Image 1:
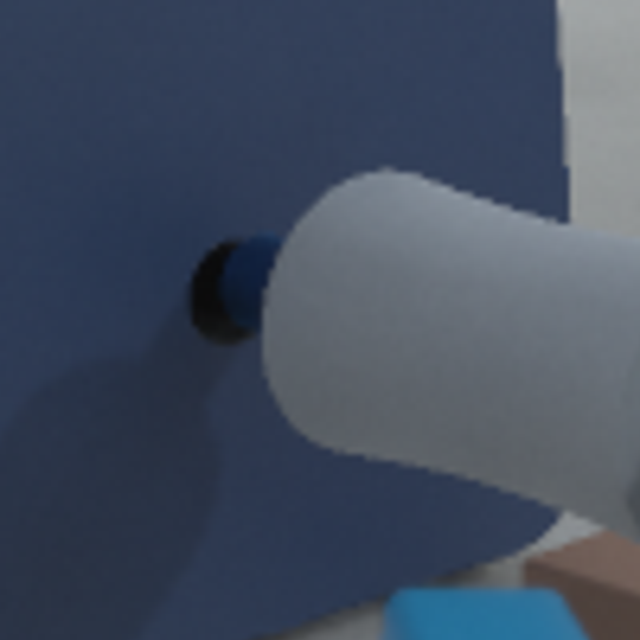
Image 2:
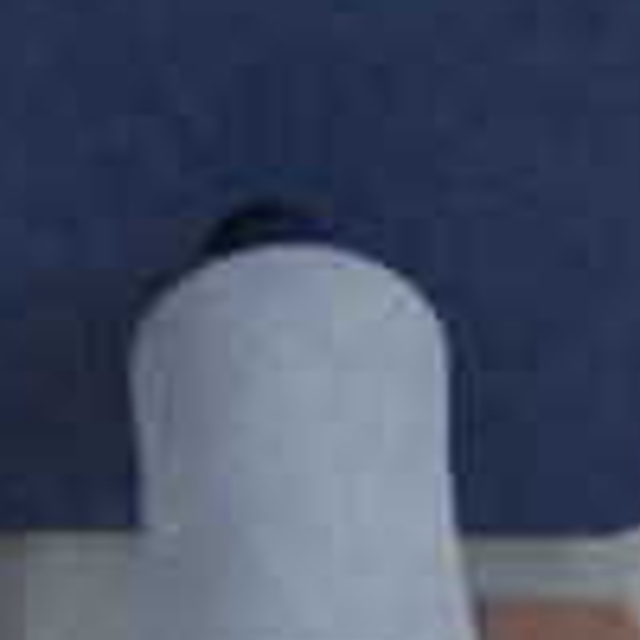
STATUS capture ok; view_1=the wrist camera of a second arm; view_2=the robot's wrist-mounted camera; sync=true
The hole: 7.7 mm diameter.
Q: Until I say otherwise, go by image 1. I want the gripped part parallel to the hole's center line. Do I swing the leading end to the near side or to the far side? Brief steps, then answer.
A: Leading end at [257, 280]
30 mm back along its center line: [546, 359]
If it were straight, that would be at [534, 355]
The difference has a component of 12.7 px to the far side
At about 11.06 px/mm, that's 12.7 / 11.06 = 1.1 mm
Its rear end leans asin(1.1 / 30) = 2° that way, so its leading end points to the near side
Answer: far side

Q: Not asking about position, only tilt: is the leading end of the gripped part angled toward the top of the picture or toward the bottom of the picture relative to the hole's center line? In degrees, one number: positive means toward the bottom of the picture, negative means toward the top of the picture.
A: 0
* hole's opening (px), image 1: [232, 293]
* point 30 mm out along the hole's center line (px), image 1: [505, 368]
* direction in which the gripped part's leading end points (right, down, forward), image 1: [-0.50, -0.15, 0.85]
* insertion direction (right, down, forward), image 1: [-0.47, -0.14, 0.87]
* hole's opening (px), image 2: [265, 249]
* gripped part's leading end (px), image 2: [279, 253]
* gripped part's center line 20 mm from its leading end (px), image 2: [293, 448]
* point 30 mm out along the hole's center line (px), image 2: [267, 545]
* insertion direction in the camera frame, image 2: [0.03, -0.69, 0.72]
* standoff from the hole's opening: 1.9 mm
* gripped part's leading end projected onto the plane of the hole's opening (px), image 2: [279, 237]
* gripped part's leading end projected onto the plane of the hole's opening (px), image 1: [241, 276]
